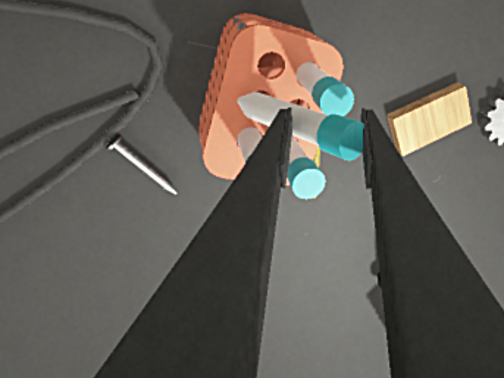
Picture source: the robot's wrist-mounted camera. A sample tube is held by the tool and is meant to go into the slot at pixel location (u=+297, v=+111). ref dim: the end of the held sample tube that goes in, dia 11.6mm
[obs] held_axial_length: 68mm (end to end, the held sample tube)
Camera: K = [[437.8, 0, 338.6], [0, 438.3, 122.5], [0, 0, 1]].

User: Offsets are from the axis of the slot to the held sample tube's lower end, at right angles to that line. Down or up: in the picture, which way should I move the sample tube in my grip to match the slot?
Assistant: down
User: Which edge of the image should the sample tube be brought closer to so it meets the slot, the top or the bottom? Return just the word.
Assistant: bottom
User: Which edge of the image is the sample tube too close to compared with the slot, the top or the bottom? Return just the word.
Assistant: top
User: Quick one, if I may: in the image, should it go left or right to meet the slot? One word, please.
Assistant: right
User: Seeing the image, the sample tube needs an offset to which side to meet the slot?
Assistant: The right
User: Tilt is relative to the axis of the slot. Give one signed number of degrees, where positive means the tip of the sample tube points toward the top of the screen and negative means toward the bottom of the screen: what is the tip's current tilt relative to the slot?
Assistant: -2
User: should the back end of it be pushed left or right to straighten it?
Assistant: left
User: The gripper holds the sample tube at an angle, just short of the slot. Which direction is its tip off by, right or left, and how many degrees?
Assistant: Left, 25 degrees
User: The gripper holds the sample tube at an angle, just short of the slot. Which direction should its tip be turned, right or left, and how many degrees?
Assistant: Right, 25 degrees
